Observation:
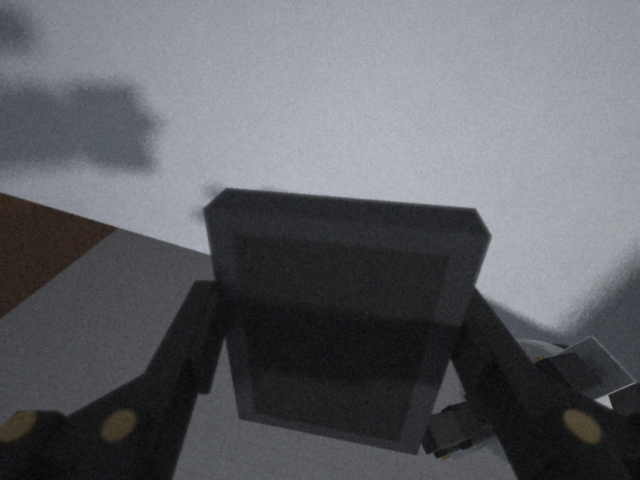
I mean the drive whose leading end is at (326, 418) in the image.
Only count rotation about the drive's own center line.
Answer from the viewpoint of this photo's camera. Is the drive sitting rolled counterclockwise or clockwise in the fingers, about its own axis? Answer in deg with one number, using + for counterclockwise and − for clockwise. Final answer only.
-11.2
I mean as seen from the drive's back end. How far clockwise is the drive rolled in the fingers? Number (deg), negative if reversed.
11.2
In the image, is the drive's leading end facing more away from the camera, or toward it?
away
